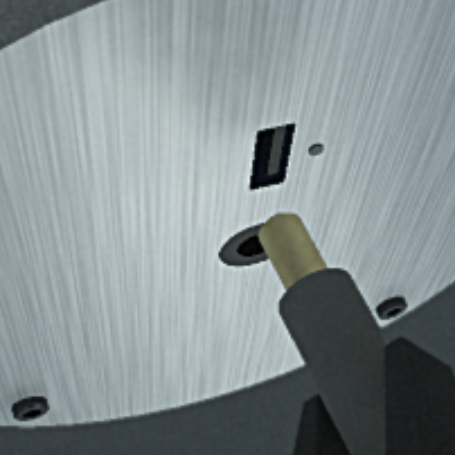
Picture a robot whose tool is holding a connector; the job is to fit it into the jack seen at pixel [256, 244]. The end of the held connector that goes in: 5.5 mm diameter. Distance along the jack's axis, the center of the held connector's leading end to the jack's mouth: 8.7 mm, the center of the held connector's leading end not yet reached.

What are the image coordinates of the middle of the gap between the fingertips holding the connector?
(375, 381)
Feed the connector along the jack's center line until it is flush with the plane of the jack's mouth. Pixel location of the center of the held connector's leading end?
(253, 164)
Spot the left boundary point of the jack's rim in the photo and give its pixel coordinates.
(237, 252)
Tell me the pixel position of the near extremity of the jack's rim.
(252, 235)
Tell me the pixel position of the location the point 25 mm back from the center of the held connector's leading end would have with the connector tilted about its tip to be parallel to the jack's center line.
(354, 413)
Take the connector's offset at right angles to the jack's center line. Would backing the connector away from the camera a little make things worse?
No
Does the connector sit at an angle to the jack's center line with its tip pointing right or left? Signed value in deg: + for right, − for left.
-5
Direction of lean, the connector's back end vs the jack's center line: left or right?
right
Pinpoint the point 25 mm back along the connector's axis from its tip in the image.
(369, 395)
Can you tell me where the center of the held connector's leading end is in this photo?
(277, 223)
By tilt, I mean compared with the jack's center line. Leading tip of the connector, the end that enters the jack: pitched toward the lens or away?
Away
